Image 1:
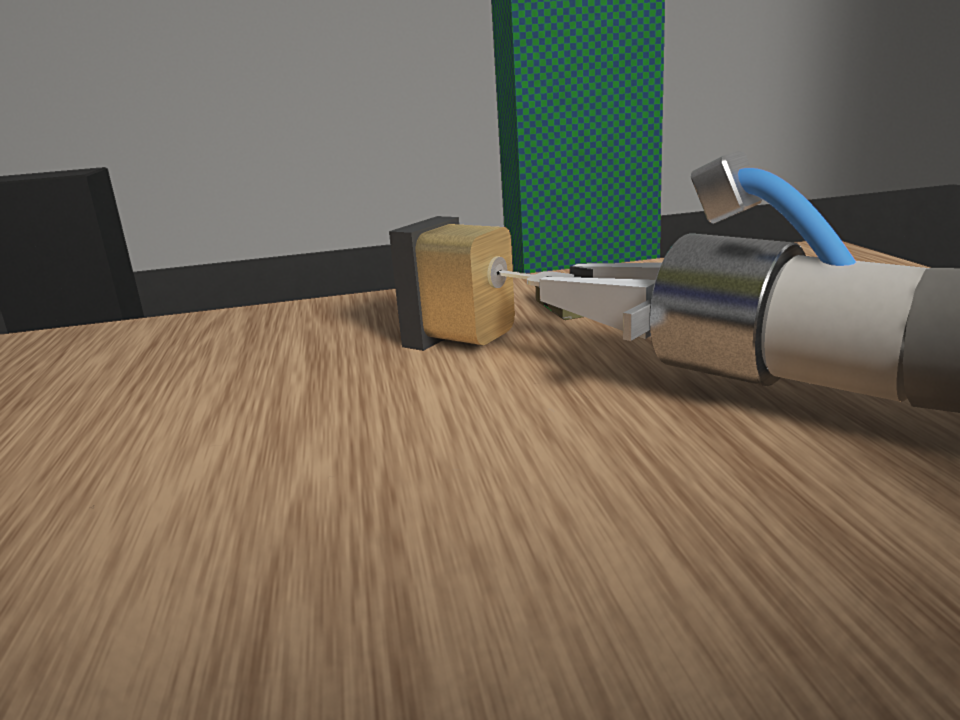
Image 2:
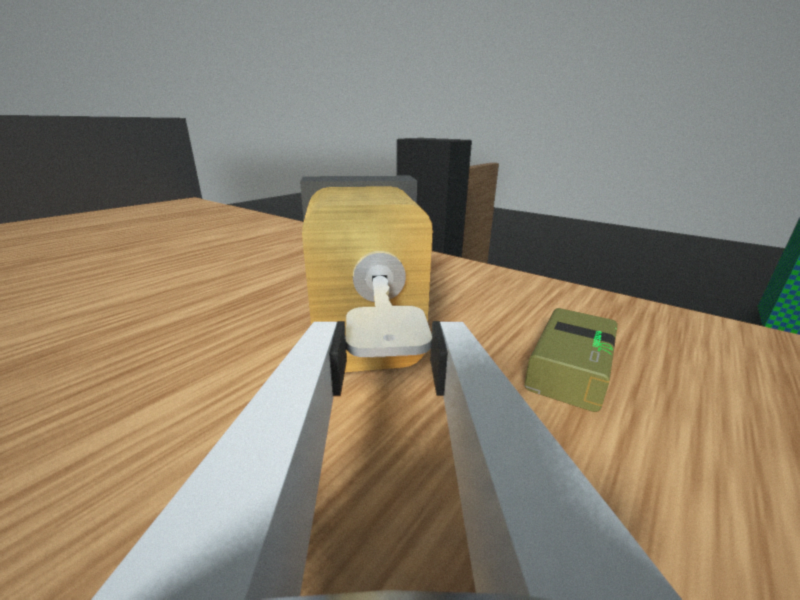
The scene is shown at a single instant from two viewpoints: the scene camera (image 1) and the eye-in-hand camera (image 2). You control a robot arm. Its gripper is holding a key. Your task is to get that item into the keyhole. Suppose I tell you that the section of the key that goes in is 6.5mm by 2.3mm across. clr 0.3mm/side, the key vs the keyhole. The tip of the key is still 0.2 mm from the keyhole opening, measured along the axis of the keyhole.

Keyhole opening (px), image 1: [499, 272]
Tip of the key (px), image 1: [499, 272]
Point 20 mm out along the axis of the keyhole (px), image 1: [522, 274]
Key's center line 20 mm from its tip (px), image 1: [521, 275]
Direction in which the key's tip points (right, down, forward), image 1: [-0.80, -0.18, 0.57]
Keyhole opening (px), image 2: [379, 278]
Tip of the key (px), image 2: [380, 278]
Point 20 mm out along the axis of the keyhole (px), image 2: [385, 296]
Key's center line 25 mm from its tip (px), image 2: [383, 303]
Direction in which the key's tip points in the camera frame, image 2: [-0.10, -0.45, 0.89]
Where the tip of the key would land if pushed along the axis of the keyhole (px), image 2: [379, 278]
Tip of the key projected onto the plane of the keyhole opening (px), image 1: [499, 272]

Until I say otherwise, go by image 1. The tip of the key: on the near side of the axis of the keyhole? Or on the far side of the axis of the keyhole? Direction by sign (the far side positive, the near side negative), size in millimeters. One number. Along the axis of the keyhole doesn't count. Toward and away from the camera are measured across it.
0.2

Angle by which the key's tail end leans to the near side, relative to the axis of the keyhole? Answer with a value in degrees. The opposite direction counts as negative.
3
